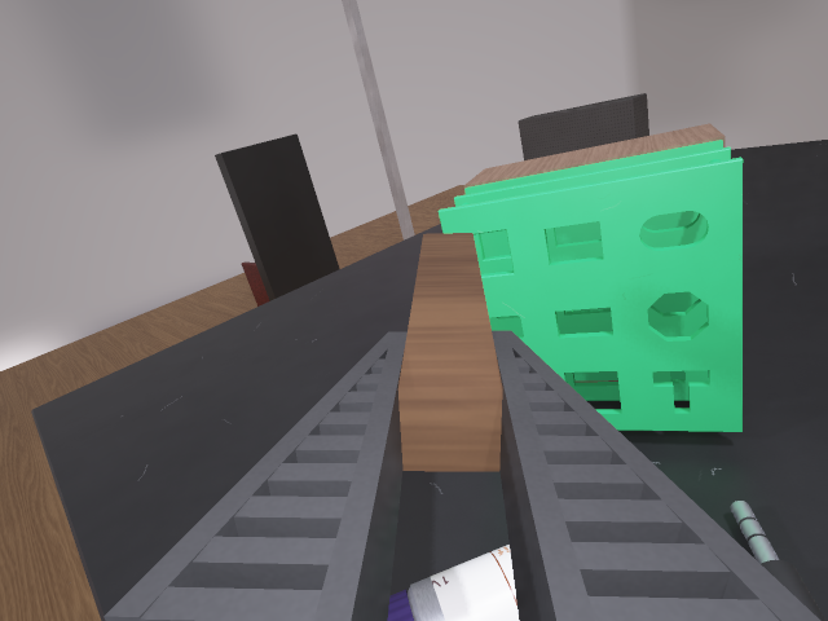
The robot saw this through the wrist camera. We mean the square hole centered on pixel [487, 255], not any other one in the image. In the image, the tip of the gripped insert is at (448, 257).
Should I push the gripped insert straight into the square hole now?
No. Tilt the gripped insert's tail end 17 degrees to the left and 4 degrees toward the bottom of the picture, pivoting on its tip. Twist it 12 degrees anticlockwise, as seen from its tail end. Move the gripped insert 4.6 mm to the right and 14.6 mm toward the bottom of the picture. Then guide it straight in.
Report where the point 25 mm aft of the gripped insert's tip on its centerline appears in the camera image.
(448, 280)
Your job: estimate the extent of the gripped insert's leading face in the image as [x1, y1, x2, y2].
[423, 232, 472, 280]
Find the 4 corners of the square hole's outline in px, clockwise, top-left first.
(462, 236), (505, 230), (513, 273), (470, 278)
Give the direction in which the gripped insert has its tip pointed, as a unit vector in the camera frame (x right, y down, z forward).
[0.05, -0.41, 0.91]
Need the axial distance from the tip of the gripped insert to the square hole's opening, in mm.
46.0
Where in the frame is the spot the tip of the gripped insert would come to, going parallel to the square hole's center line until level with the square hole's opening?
(479, 221)
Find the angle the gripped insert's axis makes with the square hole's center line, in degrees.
17
